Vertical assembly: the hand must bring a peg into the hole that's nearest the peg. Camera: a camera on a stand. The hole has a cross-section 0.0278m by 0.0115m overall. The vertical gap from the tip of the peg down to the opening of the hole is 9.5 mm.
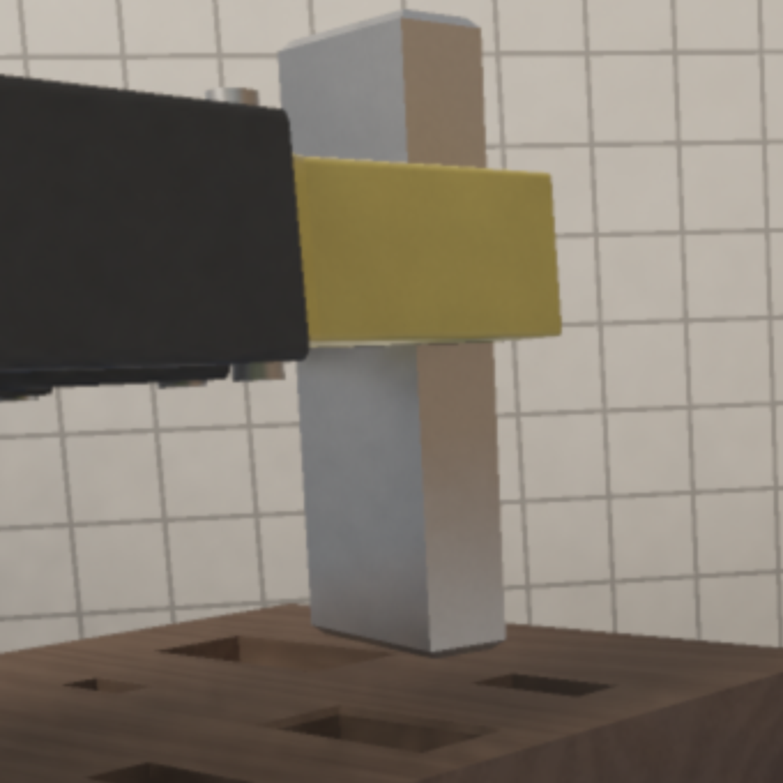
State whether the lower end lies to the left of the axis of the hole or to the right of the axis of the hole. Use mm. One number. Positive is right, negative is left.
4.0

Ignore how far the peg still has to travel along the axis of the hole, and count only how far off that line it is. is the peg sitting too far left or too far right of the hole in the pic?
too far right

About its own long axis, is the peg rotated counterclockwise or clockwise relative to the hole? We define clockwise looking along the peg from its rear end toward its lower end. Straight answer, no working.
clockwise

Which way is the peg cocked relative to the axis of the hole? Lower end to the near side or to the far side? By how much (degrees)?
far side, 1°

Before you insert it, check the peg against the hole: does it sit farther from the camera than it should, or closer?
Farther

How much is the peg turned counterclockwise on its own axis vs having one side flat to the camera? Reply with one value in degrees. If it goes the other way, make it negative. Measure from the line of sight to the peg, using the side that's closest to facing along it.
32

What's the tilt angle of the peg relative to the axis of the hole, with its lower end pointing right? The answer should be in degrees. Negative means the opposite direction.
-1

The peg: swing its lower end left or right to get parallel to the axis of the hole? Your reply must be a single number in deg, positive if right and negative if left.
1
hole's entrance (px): (377, 727)
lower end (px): (405, 641)
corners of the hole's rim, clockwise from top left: (264, 724), (338, 707), (495, 729), (422, 750)
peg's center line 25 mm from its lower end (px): (395, 433)
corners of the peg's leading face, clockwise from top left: (324, 633), (380, 625), (492, 649), (434, 659)
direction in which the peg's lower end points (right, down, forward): [0.02, 0.99, 0.17]
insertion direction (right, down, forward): [0.04, 0.99, 0.15]
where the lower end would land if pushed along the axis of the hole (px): (411, 718)
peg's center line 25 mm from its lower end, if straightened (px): (391, 433)
